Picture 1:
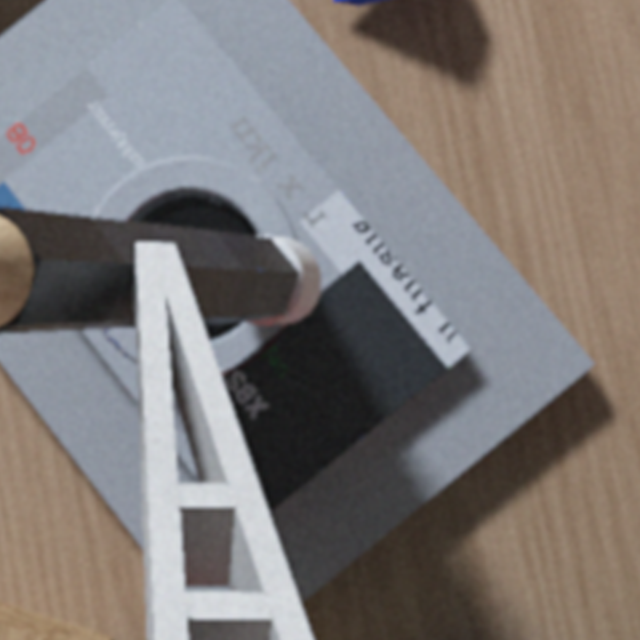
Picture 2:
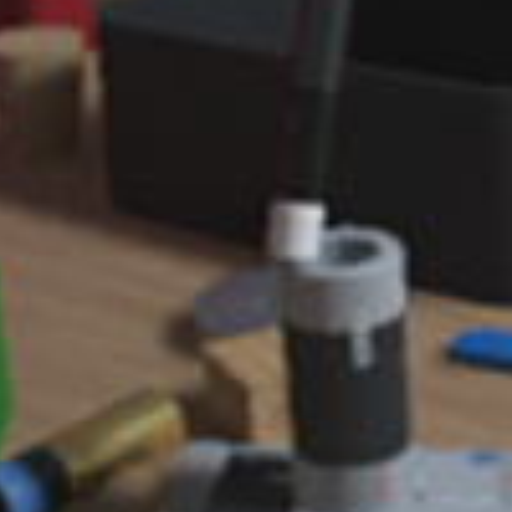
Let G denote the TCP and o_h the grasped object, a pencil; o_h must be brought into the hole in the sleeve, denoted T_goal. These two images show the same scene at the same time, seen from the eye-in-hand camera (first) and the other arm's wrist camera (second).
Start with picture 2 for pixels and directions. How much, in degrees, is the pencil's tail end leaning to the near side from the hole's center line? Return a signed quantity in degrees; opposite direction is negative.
-10
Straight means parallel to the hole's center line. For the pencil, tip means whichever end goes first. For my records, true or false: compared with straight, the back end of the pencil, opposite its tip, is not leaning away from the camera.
False
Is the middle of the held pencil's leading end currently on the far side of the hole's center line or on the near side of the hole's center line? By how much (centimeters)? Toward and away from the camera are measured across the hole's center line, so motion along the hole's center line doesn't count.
0.5 cm to the near side
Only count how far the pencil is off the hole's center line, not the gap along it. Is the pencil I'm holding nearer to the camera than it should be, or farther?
It's nearer than it should be.
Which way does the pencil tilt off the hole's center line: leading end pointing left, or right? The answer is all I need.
left
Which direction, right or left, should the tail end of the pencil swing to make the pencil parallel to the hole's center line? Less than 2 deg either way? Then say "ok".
left
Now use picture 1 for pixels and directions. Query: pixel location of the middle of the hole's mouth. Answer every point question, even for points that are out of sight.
(190, 266)
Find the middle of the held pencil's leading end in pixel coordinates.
(281, 280)
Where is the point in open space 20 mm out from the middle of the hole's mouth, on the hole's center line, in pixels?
(182, 260)
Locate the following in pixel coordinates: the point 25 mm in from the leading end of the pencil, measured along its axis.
(216, 278)
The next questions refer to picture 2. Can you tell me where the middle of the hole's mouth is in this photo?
(337, 250)
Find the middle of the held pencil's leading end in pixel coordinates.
(291, 258)
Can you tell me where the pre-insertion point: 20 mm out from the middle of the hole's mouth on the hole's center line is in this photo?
(331, 146)
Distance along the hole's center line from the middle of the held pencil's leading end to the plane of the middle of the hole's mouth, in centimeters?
0.1 cm
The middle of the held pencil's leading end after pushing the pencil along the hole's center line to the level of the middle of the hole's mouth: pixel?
(292, 263)
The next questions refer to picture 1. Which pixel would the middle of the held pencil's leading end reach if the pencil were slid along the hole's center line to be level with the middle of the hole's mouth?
(281, 280)
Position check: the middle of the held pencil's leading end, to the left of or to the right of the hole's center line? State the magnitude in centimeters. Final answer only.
1.0 cm right
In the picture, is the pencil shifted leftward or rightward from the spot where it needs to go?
It's shifted rightward.
